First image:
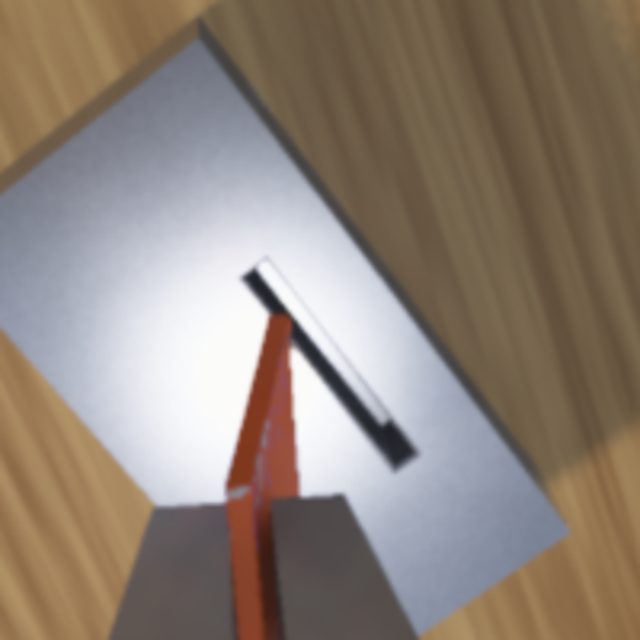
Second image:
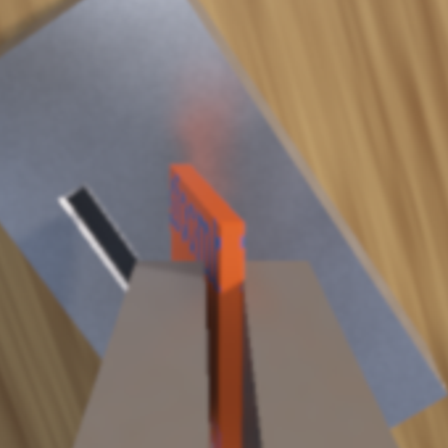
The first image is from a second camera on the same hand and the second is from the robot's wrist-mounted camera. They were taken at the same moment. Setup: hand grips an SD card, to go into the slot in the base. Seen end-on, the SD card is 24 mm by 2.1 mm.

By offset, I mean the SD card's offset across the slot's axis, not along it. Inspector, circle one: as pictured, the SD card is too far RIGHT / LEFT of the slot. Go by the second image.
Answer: Right
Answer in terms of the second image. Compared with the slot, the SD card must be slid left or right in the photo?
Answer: Left
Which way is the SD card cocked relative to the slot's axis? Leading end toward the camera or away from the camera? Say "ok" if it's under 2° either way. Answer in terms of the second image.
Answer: Away
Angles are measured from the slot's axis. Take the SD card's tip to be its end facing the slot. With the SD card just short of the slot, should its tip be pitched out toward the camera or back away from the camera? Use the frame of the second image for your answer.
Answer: Out toward the camera
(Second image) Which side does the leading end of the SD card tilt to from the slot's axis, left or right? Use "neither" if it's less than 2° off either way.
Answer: Left
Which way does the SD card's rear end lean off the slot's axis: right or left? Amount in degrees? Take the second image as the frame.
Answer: Right, 8°
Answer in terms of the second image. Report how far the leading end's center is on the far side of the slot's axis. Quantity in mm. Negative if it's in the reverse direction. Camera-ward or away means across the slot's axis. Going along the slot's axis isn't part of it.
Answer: -4
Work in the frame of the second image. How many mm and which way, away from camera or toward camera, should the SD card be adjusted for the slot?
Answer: 4 mm away from the camera.
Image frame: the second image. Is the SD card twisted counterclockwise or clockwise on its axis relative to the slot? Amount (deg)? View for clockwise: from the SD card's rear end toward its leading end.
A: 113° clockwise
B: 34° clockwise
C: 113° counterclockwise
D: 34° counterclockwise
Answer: B
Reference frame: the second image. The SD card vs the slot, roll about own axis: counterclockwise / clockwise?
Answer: Clockwise
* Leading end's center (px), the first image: x=286, y=434
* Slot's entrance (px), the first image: x=332, y=368
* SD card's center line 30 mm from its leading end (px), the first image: x=252, y=608
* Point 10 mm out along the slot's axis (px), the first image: x=340, y=404
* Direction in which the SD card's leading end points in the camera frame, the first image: [0.07, -0.50, 0.86]
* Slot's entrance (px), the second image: x=137, y=280
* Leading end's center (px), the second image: x=180, y=274
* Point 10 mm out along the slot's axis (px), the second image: x=133, y=311
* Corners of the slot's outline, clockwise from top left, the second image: x=64, y=200, x=84, y=186, x=207, y=357, x=187, y=370
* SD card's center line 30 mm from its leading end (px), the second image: x=227, y=354
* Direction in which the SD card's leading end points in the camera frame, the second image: [-0.14, -0.24, 0.96]
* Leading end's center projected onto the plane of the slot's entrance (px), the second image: x=181, y=252
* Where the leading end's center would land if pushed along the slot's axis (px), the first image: x=282, y=405
